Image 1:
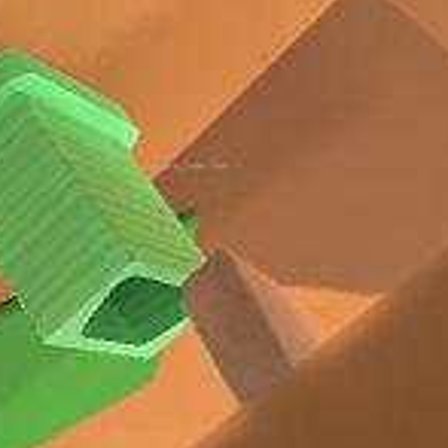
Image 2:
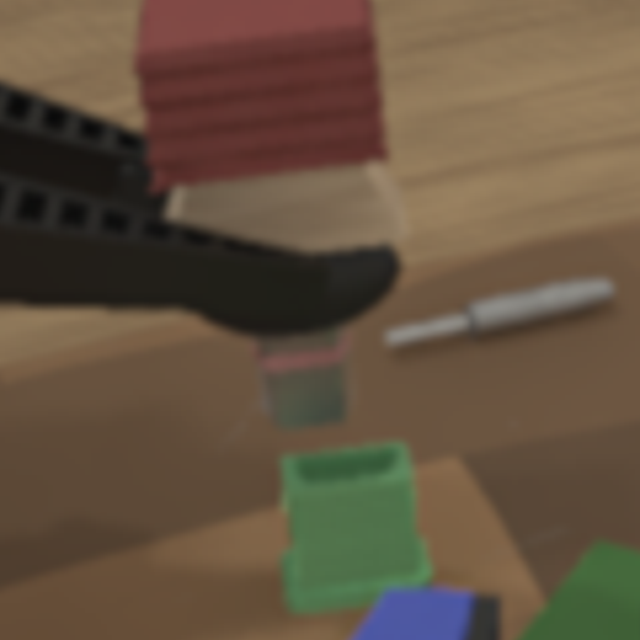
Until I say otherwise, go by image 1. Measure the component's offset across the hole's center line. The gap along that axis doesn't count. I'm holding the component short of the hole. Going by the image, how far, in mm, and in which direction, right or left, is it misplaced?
7 mm, right
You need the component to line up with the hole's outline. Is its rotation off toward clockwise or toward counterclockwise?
It's off toward clockwise.
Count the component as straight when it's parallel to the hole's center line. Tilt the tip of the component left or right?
Left
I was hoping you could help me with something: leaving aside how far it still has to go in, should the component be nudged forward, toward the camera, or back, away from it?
back
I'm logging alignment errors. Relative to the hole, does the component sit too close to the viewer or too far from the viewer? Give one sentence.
It sits too close to the viewer.
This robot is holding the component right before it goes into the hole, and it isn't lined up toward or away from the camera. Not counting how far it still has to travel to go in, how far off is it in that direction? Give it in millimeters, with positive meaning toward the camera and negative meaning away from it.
+7 mm
